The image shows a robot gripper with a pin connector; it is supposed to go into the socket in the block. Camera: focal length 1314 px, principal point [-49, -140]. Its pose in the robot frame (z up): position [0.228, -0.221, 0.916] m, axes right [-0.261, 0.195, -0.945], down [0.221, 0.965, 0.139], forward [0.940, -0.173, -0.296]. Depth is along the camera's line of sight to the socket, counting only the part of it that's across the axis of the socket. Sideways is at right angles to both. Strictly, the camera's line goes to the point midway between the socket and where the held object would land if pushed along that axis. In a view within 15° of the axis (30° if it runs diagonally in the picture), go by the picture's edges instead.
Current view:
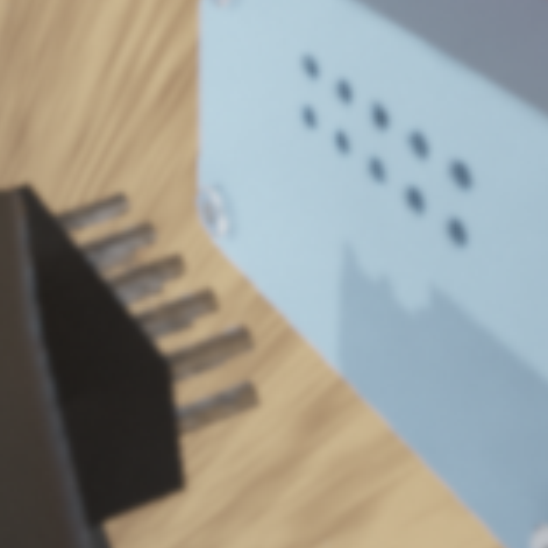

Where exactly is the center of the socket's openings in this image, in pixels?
[376, 144]

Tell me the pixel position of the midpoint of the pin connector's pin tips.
[184, 290]

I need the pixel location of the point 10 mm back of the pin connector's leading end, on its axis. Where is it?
[71, 330]

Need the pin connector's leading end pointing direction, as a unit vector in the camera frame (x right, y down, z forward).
[0.94, -0.24, 0.26]

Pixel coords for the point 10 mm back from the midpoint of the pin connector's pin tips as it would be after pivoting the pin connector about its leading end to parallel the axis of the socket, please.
[71, 319]

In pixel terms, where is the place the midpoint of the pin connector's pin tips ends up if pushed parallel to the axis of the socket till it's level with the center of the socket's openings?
[385, 237]

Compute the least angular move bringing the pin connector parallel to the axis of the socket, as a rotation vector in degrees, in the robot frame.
[5, -3, 0]

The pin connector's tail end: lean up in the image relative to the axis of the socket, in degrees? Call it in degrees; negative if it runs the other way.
-5

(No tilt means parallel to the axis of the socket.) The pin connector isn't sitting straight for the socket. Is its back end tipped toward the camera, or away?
Away

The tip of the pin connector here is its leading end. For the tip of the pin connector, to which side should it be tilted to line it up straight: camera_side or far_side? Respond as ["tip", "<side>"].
["tip", "far_side"]

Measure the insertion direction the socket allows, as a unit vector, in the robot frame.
[0.00, 0.00, -1.00]

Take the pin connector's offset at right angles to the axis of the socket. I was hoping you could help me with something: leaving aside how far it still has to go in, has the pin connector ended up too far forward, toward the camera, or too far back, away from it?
back

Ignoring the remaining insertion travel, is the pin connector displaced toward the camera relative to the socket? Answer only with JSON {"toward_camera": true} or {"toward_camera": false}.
{"toward_camera": false}

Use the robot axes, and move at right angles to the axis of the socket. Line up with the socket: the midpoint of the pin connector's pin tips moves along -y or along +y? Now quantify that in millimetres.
-y, 7.8 mm
